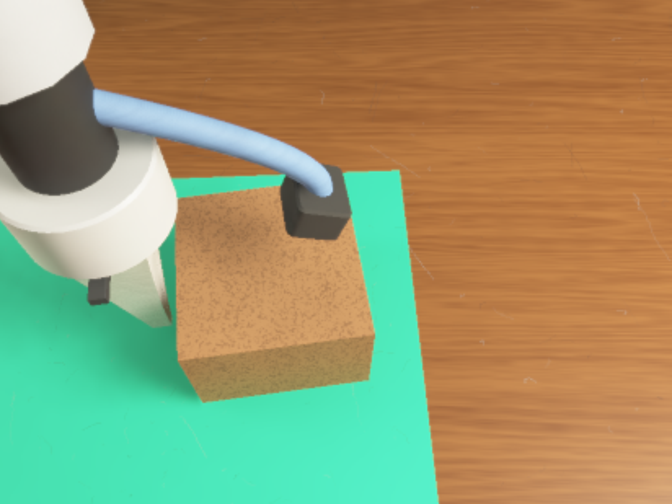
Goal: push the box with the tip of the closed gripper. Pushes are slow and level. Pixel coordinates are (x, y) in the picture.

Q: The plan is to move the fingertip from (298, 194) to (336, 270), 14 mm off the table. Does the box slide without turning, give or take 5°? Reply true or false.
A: false
